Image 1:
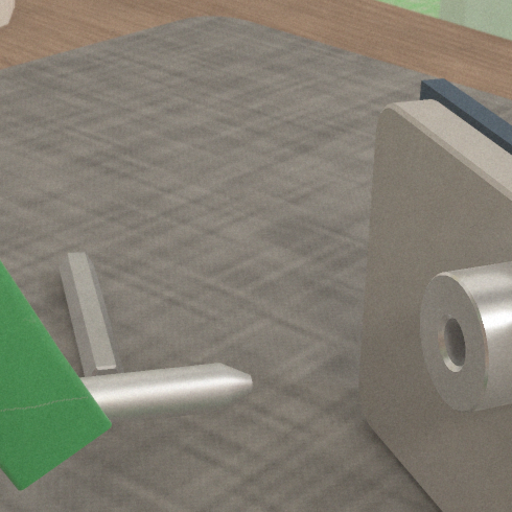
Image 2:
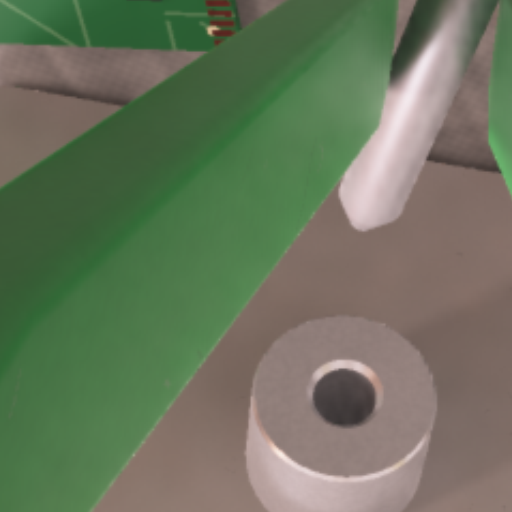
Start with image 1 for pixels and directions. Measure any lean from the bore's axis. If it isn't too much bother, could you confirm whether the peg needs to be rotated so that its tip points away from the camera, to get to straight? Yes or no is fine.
Yes
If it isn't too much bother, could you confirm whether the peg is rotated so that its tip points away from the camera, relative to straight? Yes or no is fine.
No
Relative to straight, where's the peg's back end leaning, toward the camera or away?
It's leaning away from the camera.
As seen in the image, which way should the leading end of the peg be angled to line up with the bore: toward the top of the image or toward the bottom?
top
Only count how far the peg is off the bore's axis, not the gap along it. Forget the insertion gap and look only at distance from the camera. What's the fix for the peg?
Move it away from the camera.
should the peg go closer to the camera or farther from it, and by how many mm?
farther from the camera, 1.3 mm
